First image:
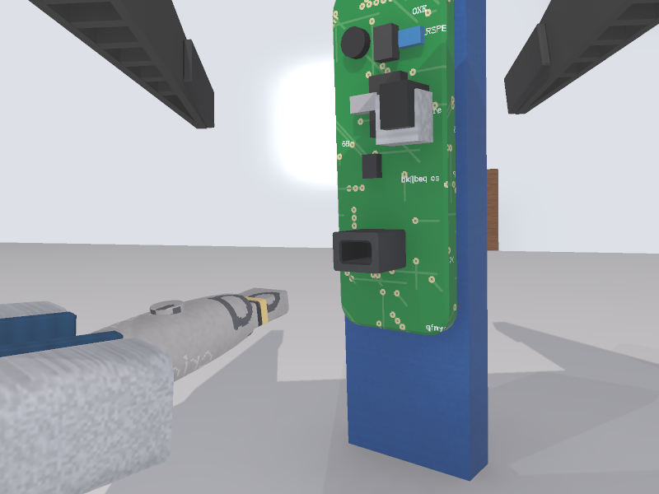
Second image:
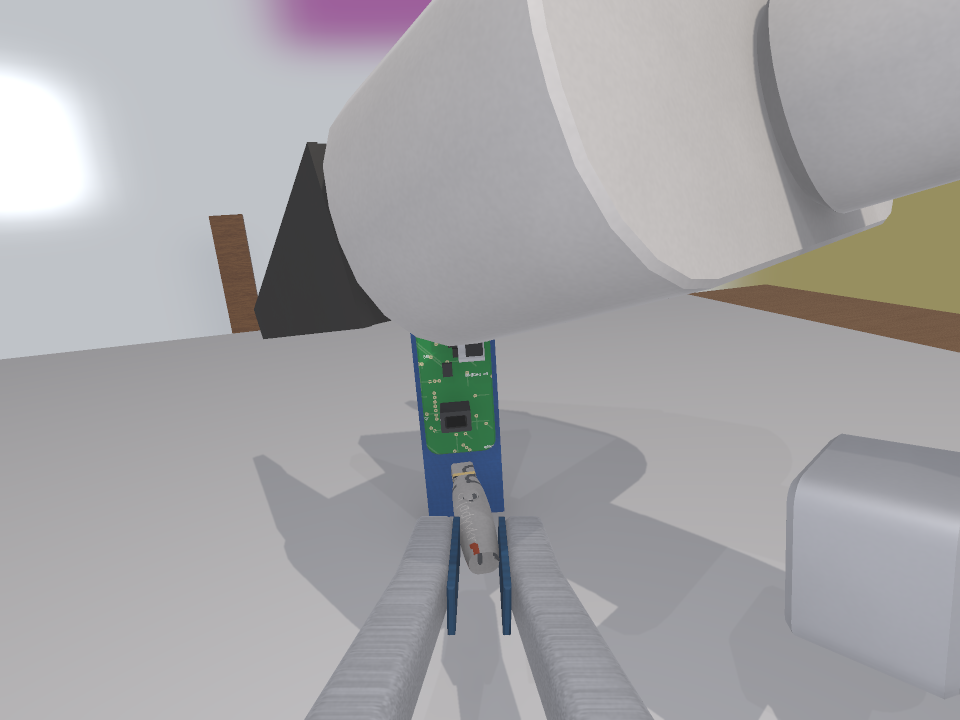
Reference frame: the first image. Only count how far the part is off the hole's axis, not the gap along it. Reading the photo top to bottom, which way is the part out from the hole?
Toward the bottom

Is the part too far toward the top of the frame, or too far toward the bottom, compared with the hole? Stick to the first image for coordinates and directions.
Too far toward the bottom

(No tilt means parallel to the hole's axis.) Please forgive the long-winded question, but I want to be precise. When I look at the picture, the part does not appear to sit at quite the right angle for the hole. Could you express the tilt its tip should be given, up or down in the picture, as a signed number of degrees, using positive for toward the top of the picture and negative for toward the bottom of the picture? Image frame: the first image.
-6°

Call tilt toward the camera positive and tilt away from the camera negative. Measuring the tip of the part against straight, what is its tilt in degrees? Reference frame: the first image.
-4°
